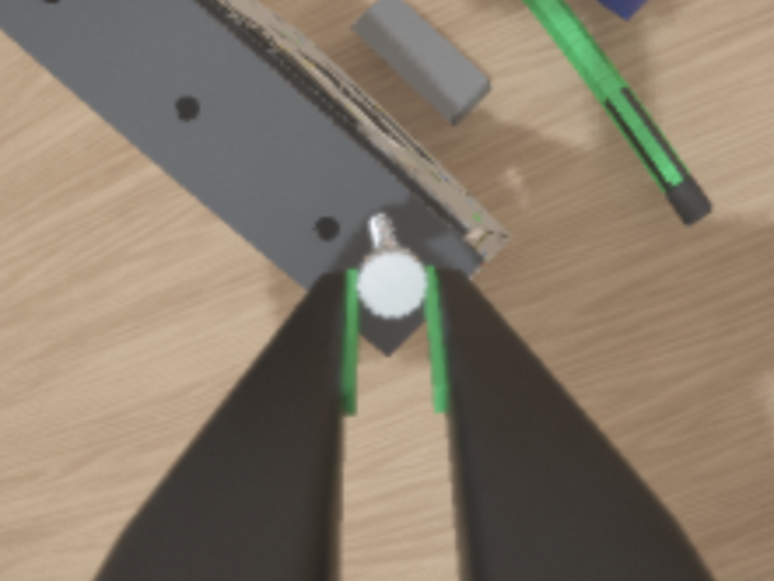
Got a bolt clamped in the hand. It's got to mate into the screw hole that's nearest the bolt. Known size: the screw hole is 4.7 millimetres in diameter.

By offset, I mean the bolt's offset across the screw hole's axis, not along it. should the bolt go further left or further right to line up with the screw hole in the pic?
further left
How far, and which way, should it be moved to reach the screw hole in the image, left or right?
10 mm left
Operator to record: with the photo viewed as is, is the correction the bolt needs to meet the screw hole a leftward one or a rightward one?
Leftward
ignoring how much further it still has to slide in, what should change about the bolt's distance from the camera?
make it farther
